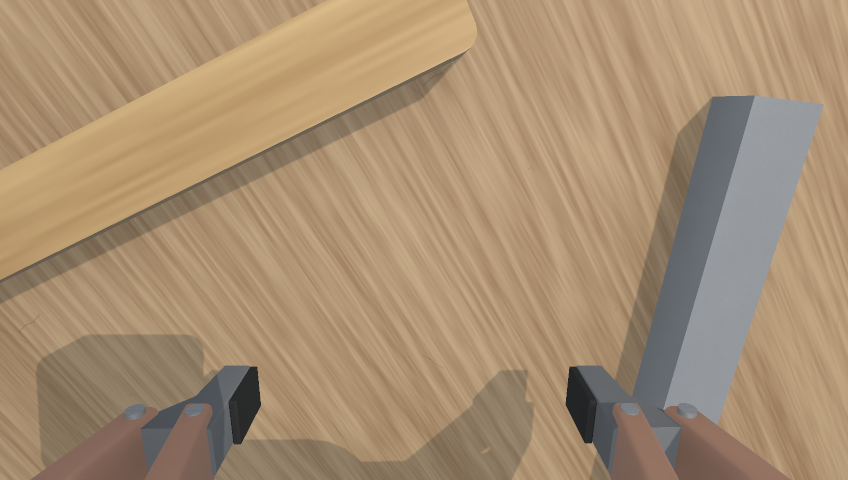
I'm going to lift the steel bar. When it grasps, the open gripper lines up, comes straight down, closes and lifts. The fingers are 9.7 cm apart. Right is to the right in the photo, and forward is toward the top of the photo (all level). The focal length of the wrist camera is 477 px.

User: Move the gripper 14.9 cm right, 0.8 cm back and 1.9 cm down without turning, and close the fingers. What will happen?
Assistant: A finger hits the steel bar on the way in.

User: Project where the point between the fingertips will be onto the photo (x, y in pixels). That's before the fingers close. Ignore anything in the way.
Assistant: [822, 369]
